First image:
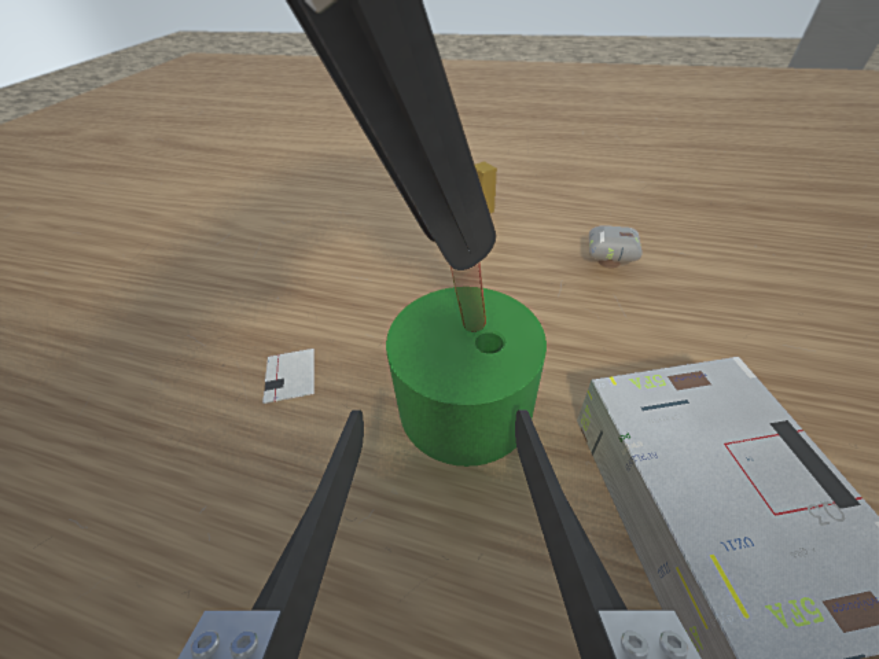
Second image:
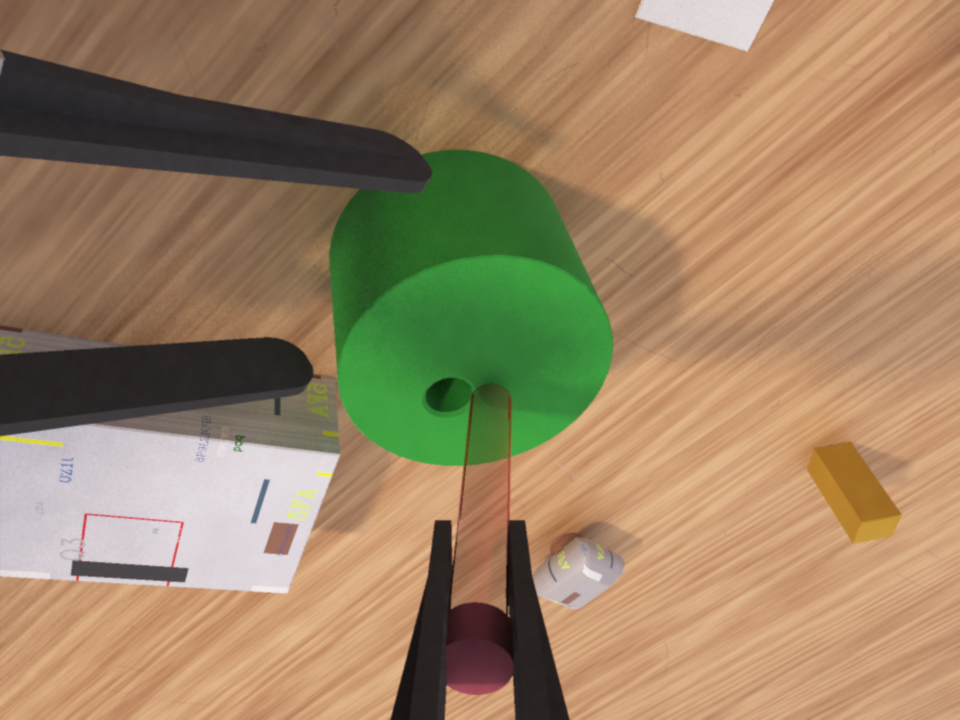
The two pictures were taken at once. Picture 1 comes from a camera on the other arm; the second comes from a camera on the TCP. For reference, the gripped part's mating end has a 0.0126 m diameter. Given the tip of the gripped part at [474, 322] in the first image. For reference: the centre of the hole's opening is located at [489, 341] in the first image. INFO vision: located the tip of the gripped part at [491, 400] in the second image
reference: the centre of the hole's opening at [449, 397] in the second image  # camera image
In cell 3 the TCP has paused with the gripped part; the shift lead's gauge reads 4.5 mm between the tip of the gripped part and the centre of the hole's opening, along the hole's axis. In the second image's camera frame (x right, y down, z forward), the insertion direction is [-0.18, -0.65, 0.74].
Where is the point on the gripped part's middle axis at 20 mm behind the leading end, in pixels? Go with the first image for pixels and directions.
[471, 303]
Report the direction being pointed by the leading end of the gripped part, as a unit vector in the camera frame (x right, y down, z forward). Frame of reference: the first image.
[0.15, 0.43, 0.89]
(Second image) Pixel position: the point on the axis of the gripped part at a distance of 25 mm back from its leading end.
[488, 445]
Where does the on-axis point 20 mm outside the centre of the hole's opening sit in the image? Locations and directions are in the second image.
[459, 445]
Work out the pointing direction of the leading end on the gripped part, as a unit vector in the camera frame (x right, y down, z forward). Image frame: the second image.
[0.04, -0.46, 0.89]
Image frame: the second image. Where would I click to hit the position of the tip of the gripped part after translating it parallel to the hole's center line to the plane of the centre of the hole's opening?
[488, 390]
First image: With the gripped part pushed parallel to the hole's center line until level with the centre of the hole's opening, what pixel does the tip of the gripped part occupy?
[474, 328]
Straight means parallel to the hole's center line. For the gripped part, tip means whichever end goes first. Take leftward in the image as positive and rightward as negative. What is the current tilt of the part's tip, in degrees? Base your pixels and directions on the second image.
-10°
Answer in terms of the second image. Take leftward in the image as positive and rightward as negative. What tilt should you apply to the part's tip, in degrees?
10°
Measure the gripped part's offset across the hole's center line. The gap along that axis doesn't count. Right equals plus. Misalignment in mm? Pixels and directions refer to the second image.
12 mm
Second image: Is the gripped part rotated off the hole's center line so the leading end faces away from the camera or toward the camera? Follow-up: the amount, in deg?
16° away
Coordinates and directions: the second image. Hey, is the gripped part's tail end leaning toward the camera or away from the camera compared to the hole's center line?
Toward
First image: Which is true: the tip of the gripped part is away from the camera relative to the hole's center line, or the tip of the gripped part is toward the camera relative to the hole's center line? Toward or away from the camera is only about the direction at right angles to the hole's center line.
Away
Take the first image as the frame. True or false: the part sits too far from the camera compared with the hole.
True
